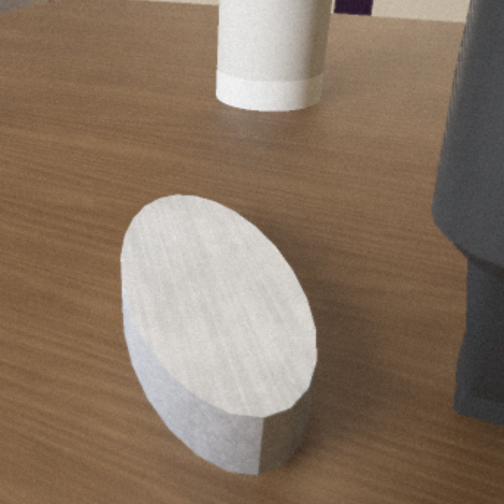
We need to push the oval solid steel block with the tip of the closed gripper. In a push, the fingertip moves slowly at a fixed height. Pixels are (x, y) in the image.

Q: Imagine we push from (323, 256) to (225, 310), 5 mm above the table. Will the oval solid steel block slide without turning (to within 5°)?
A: Yes.
